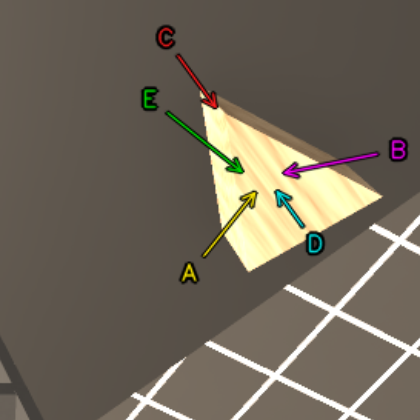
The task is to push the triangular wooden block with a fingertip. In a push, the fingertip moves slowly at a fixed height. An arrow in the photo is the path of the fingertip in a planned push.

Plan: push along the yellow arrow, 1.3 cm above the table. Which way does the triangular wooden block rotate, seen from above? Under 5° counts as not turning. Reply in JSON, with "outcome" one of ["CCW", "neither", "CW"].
{"outcome": "CCW"}
